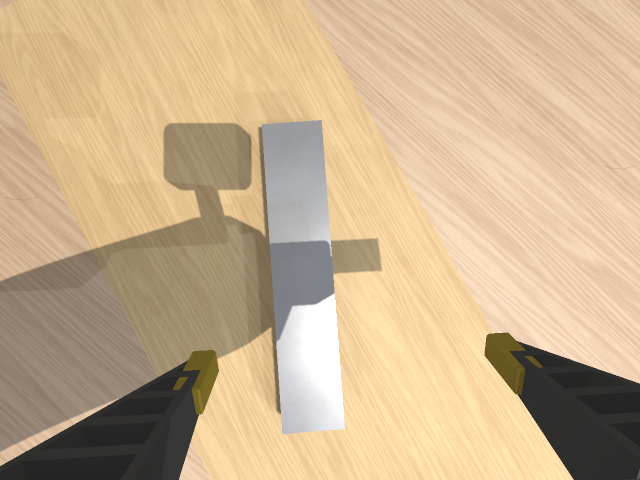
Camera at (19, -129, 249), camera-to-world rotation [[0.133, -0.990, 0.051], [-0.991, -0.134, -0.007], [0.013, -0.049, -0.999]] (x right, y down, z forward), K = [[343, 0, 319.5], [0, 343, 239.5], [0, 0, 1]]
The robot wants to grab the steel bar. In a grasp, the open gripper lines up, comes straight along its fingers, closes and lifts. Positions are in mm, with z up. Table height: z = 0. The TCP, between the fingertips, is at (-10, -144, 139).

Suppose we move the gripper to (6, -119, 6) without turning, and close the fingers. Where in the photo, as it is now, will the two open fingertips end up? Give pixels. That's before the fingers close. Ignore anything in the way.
(239, 276) and (359, 269)

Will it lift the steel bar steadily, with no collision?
Yes

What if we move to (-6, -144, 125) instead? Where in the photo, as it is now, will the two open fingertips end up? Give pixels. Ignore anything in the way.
(230, 340) and (466, 326)

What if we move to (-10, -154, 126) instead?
(255, 353) and (495, 339)

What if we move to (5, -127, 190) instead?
(40, 353) and (544, 324)

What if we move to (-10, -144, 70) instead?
(255, 320) and (419, 310)
